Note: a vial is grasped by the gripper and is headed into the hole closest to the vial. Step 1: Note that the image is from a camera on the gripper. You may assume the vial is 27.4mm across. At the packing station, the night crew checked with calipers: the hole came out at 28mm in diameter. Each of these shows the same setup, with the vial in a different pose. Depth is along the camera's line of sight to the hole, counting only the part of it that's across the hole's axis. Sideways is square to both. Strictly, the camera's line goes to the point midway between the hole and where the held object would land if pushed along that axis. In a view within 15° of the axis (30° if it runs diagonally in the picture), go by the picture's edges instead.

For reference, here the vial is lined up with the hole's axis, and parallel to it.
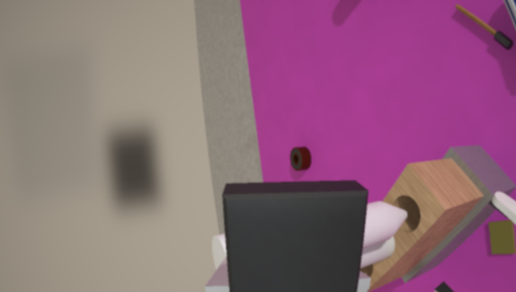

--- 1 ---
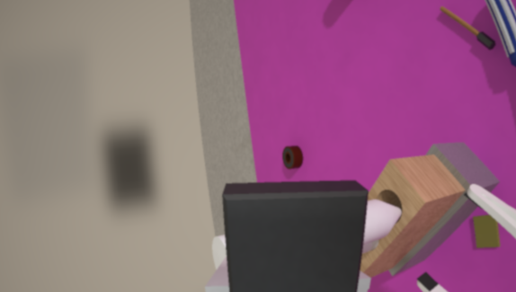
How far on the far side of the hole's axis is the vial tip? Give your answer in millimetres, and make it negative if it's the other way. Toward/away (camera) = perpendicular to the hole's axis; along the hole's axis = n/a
-9.9
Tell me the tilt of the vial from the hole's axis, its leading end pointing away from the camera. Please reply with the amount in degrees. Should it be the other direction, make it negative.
2
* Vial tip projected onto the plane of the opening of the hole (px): (399, 211)
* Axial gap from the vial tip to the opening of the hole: 1.9 mm

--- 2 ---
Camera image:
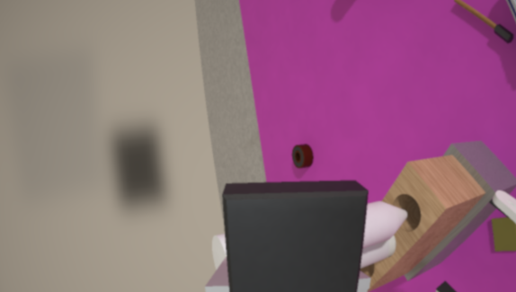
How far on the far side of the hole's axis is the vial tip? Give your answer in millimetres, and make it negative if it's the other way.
2.5
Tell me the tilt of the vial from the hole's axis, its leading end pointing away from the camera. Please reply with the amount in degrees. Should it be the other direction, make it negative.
1
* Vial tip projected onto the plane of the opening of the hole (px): (403, 214)
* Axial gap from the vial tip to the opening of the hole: 0.2 mm

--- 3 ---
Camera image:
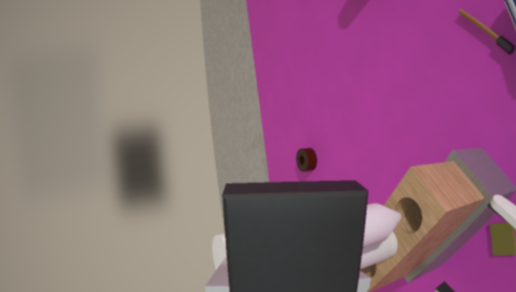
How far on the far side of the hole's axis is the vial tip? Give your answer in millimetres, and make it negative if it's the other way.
2.8
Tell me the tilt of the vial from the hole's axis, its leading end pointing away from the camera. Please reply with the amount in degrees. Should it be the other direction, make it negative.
4
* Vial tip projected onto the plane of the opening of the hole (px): (405, 214)
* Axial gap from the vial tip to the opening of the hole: 8.9 mm

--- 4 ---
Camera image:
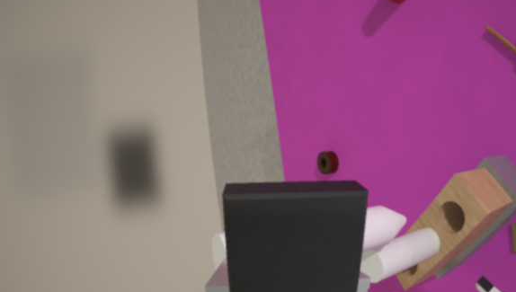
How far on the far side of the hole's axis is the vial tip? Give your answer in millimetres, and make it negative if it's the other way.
5.5
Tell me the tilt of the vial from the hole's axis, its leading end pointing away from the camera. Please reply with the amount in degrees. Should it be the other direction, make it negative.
1
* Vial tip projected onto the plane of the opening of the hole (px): (442, 207)
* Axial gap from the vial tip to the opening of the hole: 55.9 mm

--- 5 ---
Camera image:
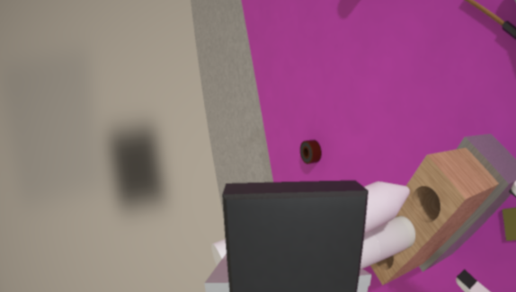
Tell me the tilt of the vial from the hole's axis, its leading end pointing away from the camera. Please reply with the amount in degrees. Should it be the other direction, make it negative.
-3
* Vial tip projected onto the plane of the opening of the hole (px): (421, 186)
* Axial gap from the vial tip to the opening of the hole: 18.9 mm

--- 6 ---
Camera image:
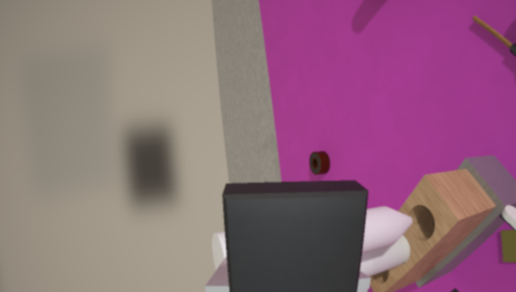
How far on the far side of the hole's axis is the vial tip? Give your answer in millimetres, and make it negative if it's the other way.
-5.2
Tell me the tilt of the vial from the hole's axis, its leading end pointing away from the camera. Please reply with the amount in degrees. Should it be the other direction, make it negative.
1
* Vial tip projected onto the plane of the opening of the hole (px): (424, 216)
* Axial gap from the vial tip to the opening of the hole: 18.6 mm

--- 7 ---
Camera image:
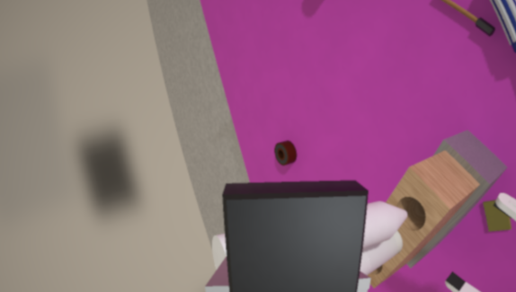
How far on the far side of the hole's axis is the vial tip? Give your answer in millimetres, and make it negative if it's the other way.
-5.0
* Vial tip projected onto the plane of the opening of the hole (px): (413, 208)
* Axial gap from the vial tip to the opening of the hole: 13.5 mm
